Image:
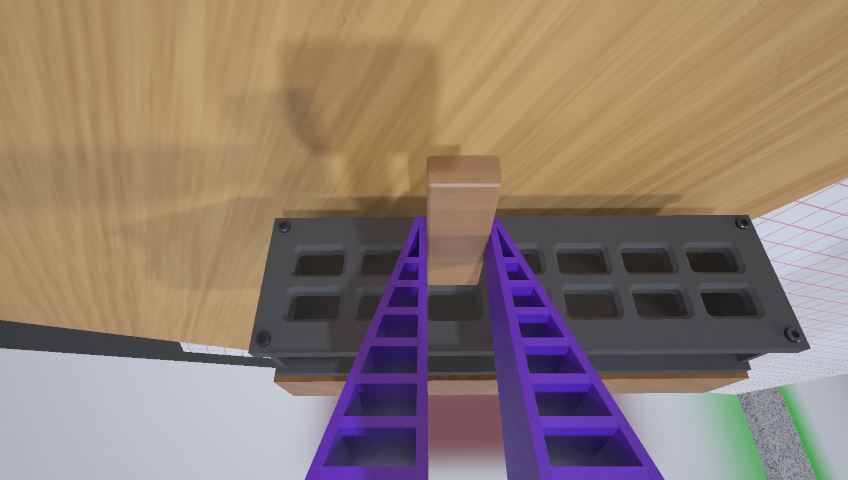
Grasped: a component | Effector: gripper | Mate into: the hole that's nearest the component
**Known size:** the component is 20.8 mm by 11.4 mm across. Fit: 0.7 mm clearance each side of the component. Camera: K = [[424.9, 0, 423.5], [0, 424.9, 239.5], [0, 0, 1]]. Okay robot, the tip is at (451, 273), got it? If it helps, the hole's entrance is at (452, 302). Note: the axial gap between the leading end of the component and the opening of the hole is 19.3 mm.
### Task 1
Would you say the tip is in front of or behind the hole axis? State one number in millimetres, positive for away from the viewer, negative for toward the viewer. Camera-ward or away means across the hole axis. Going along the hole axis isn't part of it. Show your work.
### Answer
Tip at (451, 273), hole at (452, 302)
Gap along the axis ≈ 19.3 mm
Pushed straight in, it lands at (449, 291)
Its miss has a component of 10.0 px away from the viewer
Scale that way ≈ 2.1 px/mm
Offset = 10.0 / 2.1 = 4.8 mm
Answer: 4.8
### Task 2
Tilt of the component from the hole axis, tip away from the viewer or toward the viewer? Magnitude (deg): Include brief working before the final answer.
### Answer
If it were straight, the component would be seen about 26° from end-on
It's seen about 27° from end-on
Its rear end leans 27 - 26 = 1° away from the viewer, so its tip points toward the viewer
Answer: toward, 1°
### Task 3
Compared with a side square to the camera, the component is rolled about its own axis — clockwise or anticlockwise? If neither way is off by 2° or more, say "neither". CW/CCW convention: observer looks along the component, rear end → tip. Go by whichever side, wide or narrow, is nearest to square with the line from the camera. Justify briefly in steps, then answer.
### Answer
Across its tip, its midline runs from (427, 273) to (475, 273)
Square to the camera, that would run from (427, 270) to (475, 276)
So it's rolled about 8° anticlockwise
Answer: anticlockwise
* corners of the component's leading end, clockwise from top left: (427, 262), (474, 262), (476, 284), (427, 284)
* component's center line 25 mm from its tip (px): (455, 240)
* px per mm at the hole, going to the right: 2.3
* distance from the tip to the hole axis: 5.3 mm
